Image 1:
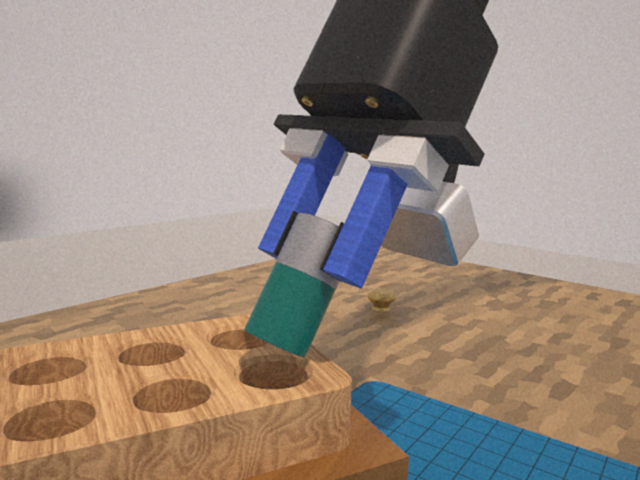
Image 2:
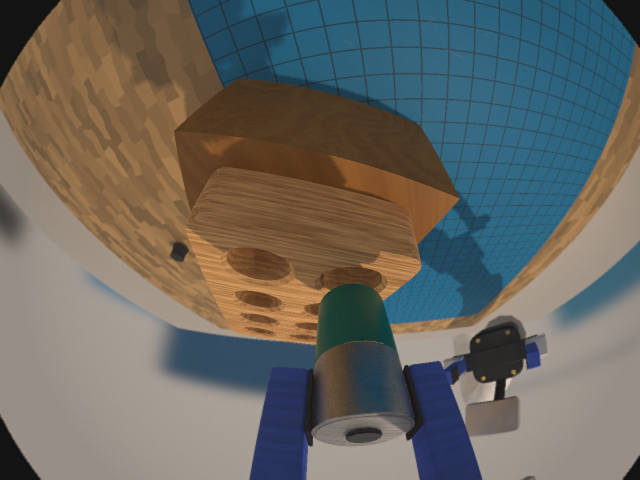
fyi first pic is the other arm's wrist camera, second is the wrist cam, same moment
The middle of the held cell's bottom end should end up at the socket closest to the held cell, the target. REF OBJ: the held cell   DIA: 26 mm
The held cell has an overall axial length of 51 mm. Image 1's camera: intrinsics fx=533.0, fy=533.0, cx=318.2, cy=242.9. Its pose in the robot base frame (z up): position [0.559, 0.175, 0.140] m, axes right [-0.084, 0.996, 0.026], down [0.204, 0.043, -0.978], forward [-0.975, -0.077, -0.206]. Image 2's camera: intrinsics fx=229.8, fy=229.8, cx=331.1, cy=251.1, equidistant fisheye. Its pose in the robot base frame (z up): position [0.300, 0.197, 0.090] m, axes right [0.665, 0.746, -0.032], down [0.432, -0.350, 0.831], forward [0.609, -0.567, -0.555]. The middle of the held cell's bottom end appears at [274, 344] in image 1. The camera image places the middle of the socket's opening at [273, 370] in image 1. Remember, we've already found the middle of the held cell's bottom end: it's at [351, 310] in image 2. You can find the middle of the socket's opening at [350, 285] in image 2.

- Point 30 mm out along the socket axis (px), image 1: [274, 296]
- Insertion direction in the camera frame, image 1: [-0.03, 0.98, 0.21]
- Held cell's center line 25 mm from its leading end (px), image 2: [356, 360]
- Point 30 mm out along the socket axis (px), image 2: [350, 357]
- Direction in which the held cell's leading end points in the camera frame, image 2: [0.00, -0.43, 0.90]
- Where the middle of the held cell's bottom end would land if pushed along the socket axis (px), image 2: [351, 285]
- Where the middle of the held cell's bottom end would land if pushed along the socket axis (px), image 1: [274, 370]

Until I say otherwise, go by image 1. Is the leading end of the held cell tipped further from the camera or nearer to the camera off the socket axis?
Nearer

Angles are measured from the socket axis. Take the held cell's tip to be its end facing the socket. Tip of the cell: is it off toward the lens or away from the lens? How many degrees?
Toward the lens, 19°

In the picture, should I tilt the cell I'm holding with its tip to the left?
No

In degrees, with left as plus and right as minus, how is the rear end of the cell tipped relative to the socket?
-25°

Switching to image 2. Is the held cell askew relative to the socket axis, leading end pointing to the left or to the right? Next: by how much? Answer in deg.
4° left

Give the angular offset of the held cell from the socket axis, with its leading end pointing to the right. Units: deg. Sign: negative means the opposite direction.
-4

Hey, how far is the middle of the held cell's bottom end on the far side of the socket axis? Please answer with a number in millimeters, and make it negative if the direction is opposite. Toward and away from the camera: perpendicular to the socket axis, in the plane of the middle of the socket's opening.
0.0
